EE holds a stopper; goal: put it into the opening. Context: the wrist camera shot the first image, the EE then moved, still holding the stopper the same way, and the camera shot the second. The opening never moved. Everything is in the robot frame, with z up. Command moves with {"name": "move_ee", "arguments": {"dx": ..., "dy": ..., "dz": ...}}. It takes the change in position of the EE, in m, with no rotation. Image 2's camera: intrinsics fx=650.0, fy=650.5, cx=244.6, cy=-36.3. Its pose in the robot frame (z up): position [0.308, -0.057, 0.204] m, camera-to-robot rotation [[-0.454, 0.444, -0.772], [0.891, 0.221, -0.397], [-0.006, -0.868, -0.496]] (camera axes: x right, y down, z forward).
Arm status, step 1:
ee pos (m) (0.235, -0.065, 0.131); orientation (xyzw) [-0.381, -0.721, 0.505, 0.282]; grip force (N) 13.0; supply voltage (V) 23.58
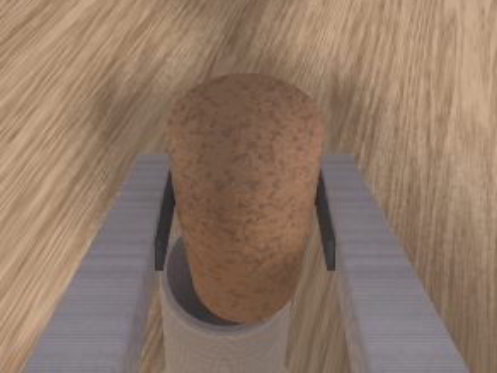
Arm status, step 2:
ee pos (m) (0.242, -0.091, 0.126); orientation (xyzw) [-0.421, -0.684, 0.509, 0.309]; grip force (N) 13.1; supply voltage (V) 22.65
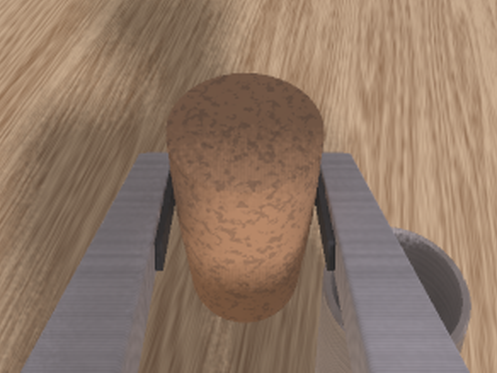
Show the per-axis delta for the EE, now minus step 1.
(0.007, -0.026, -0.005)

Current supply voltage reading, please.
22.65 V

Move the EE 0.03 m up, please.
{"name": "move_ee", "arguments": {"dx": 0.000, "dy": 0.000, "dz": 0.030}}
